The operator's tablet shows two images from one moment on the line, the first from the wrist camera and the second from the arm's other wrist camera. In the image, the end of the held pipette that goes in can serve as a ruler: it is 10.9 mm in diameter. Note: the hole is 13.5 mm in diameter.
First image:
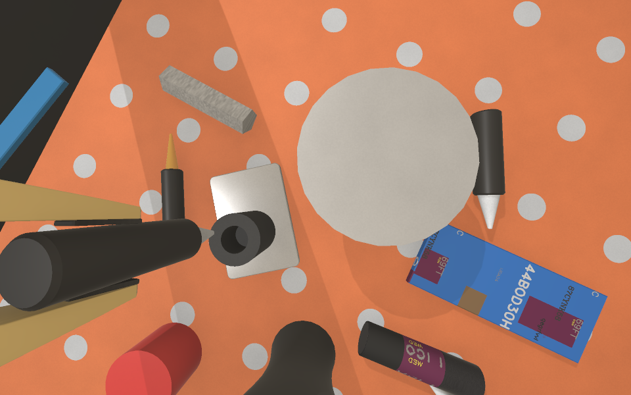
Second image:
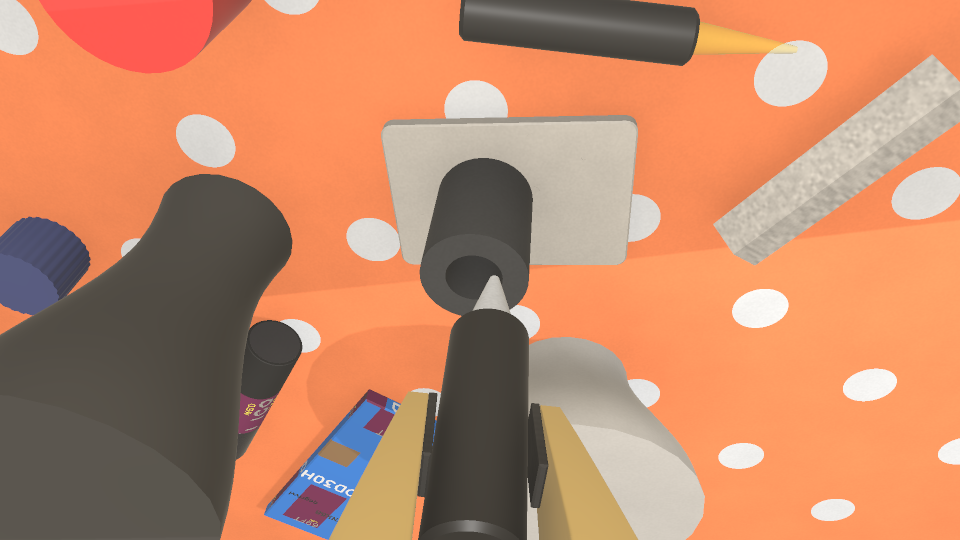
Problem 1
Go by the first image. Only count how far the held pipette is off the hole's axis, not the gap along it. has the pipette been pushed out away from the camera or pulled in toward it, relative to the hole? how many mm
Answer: pushed out away from the camera, 5.7 mm
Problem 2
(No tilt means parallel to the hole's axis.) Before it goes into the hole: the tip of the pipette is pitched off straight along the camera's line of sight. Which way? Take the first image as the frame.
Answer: Toward the lens
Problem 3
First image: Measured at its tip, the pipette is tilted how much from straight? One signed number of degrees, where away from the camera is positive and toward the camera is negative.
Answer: -4°
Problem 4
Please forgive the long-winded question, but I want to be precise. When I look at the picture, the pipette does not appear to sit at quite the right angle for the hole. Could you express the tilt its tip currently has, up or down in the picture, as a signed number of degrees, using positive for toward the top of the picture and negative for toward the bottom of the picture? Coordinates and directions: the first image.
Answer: -2°
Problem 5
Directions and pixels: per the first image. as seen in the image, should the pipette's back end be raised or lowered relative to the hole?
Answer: it should be lowered.
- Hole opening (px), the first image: (234, 239)
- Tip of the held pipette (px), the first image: (212, 232)
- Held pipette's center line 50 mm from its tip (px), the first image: (106, 255)
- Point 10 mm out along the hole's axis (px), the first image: (225, 243)
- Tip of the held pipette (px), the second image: (494, 279)
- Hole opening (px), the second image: (473, 278)
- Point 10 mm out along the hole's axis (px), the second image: (469, 307)
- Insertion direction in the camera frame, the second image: [0.09, -0.64, 0.76]
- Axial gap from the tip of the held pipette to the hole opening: 7.9 mm
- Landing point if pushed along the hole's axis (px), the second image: (496, 257)
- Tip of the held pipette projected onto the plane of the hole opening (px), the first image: (219, 230)
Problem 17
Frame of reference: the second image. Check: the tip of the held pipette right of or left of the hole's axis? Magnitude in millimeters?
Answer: Right, 4.6 mm
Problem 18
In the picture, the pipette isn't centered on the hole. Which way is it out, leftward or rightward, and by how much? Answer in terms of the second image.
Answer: Rightward, 4.6 mm
